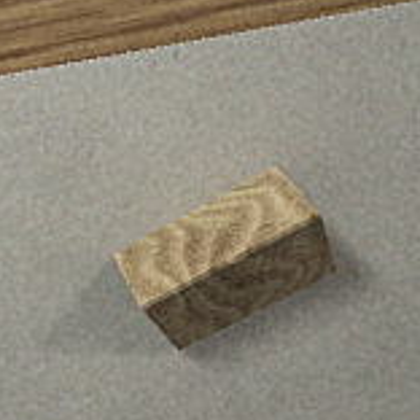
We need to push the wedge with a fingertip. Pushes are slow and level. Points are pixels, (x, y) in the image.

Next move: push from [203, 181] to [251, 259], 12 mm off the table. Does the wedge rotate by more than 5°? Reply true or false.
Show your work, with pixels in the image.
In the image, it goes mostly down.
The center of mass is at [226, 264].
The push's line passes right of the center of mass.
Pushing down, right of the center of mass, turns it clockwise.
Answer: true
